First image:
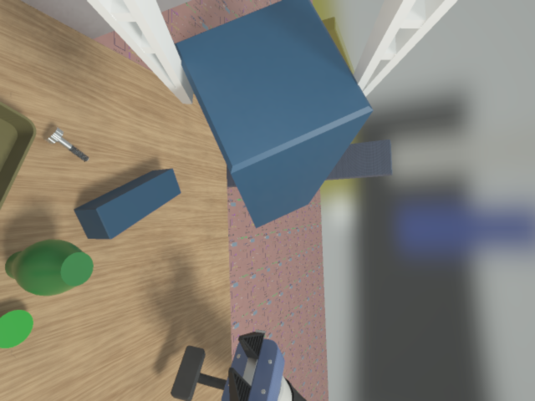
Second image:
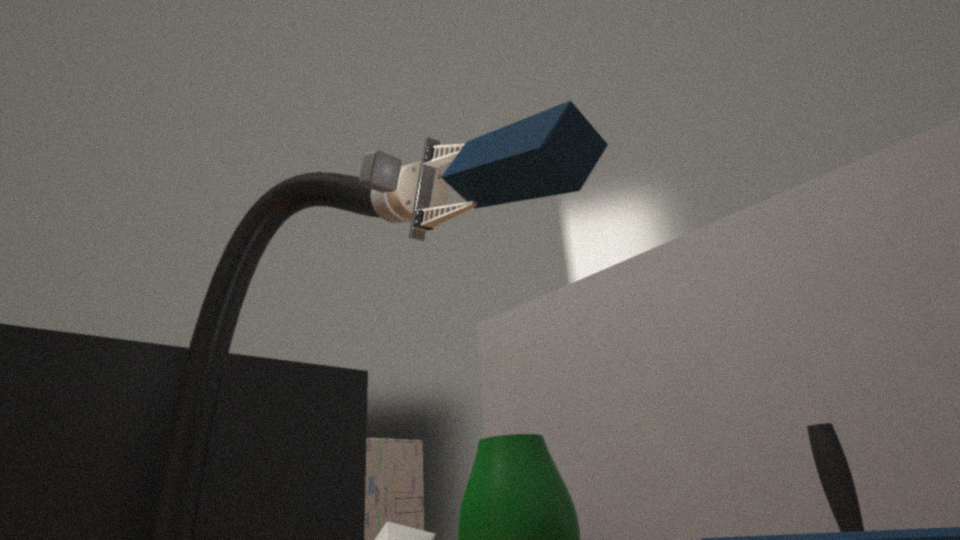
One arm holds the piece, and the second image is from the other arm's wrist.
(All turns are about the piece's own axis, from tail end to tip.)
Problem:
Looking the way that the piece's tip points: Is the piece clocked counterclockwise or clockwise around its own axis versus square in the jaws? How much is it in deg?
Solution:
27° counterclockwise
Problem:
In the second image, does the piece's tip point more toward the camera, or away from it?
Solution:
toward
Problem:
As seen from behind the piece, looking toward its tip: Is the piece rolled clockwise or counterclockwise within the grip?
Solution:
counterclockwise
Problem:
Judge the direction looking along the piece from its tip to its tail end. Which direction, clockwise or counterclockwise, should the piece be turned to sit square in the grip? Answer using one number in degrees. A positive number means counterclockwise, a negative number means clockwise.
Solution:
27
